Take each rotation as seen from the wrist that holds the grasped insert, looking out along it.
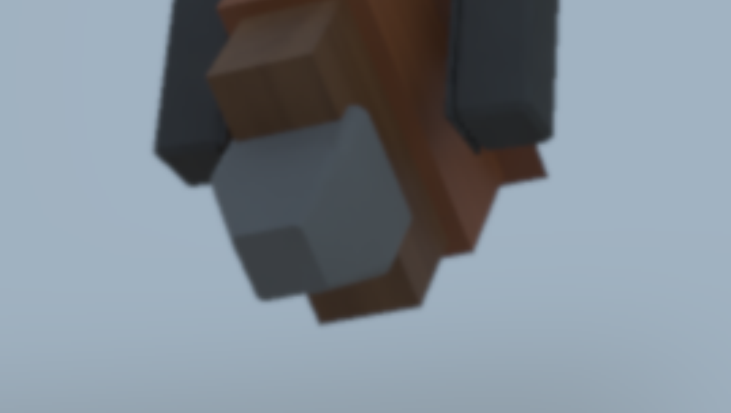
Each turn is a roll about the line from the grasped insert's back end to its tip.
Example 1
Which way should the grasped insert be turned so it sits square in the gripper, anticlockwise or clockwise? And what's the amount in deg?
Anticlockwise, 4 degrees
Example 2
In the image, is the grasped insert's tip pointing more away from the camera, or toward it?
Toward
